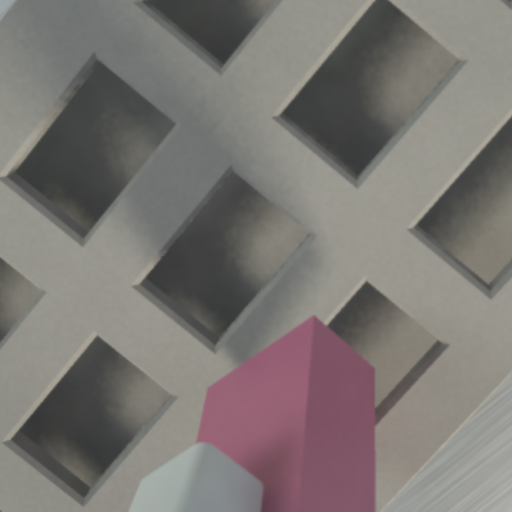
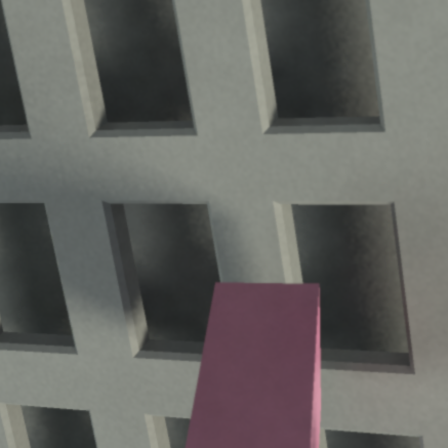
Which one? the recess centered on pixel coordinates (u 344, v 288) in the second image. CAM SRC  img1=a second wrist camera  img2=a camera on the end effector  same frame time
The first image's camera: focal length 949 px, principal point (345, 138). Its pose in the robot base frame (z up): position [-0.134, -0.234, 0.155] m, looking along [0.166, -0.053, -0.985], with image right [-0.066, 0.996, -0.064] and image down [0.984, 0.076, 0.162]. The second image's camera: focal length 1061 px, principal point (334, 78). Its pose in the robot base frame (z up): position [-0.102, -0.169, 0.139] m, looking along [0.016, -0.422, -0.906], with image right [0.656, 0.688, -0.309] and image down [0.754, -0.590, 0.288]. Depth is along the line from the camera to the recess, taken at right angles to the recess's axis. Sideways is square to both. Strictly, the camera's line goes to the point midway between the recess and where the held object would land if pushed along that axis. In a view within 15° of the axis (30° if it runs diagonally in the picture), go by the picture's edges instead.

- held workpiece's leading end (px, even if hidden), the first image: (290, 373)
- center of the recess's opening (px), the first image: (355, 368)
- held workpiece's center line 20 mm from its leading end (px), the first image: (277, 497)
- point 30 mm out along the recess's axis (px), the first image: (339, 480)
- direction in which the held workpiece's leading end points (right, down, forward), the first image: [0.02, -0.49, 0.87]
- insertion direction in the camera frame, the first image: [0.06, -0.16, 0.98]
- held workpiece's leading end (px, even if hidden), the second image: (270, 340)
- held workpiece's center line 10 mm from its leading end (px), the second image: (263, 404)
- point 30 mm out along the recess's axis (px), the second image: (249, 435)
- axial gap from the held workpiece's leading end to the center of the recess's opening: 6.7 mm
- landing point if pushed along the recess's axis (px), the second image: (290, 312)
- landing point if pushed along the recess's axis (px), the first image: (296, 353)

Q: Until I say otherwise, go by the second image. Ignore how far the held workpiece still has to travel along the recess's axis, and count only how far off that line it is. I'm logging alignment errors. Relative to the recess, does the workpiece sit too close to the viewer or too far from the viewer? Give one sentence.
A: It sits too far from the viewer.

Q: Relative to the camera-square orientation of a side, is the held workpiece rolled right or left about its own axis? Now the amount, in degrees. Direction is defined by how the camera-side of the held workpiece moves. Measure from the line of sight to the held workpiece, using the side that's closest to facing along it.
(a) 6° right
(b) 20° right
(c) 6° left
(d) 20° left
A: c

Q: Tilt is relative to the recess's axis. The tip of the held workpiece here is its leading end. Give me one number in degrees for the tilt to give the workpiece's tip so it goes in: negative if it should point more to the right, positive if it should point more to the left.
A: -20°

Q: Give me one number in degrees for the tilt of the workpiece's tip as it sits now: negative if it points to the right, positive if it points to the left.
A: +20°

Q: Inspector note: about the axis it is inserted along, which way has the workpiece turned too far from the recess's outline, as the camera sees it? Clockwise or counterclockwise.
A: clockwise

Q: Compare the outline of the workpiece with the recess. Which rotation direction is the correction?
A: Counterclockwise

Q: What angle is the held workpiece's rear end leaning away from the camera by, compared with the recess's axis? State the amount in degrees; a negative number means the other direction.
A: 2

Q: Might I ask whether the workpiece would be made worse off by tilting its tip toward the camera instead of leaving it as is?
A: Yes
